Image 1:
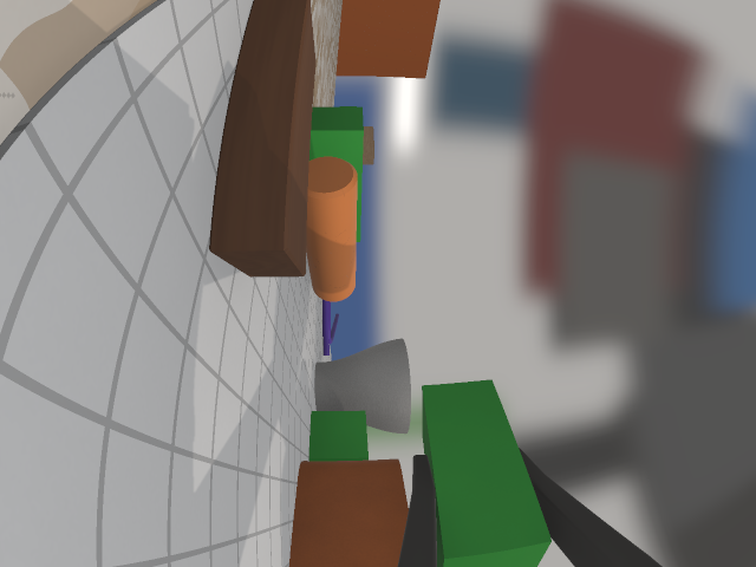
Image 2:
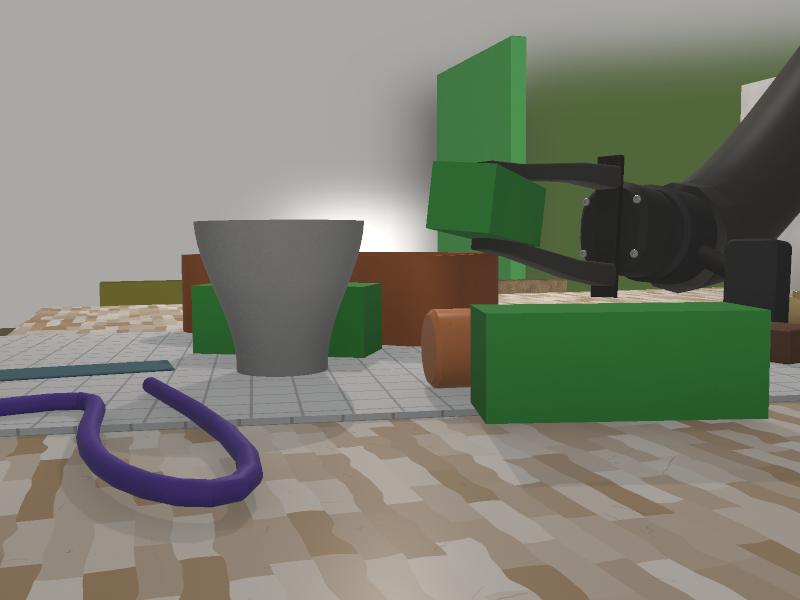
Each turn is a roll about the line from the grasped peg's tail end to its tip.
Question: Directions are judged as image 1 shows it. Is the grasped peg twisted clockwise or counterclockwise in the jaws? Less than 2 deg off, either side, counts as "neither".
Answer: Counterclockwise
